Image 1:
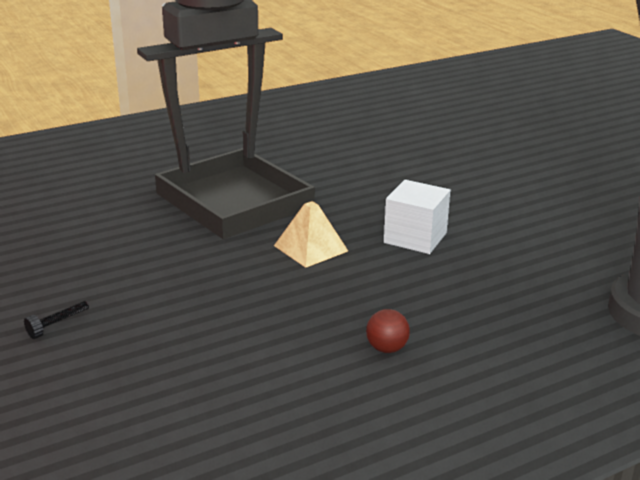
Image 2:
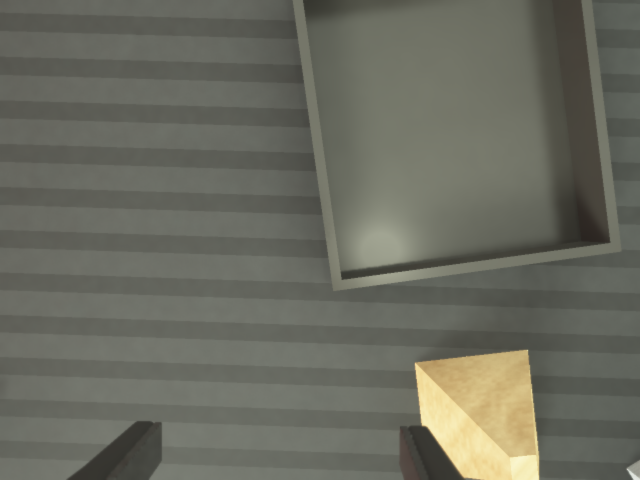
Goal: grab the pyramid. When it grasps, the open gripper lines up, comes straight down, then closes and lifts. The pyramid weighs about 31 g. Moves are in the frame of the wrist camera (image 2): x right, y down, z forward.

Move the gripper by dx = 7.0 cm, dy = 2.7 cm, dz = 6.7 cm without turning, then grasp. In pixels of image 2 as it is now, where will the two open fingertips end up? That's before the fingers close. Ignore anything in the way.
[400, 433] and [546, 435]

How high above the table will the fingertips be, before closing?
2.9 cm

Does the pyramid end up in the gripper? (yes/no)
yes

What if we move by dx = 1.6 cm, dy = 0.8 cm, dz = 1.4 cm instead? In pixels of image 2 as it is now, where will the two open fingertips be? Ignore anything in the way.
[239, 445] and [449, 449]

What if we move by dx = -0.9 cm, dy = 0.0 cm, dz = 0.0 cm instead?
[126, 440] and [362, 444]

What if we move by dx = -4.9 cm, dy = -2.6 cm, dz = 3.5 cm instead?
[48, 311] and [225, 313]

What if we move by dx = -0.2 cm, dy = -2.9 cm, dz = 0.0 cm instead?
[155, 320] and [391, 323]

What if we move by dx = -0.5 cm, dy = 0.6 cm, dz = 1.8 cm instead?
[166, 434] and [369, 437]

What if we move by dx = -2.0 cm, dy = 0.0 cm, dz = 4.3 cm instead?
[147, 383] and [316, 386]
